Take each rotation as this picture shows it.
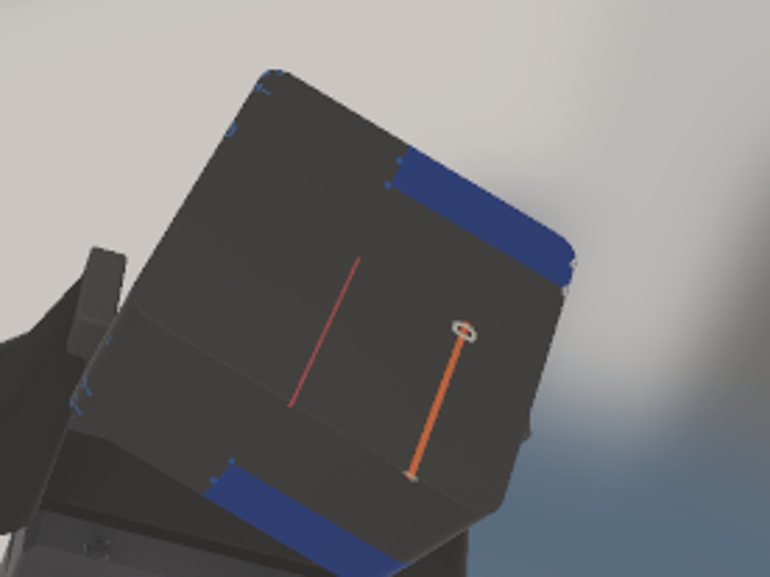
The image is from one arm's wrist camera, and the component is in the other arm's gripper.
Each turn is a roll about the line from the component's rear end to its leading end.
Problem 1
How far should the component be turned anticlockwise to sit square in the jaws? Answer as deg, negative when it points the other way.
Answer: 16
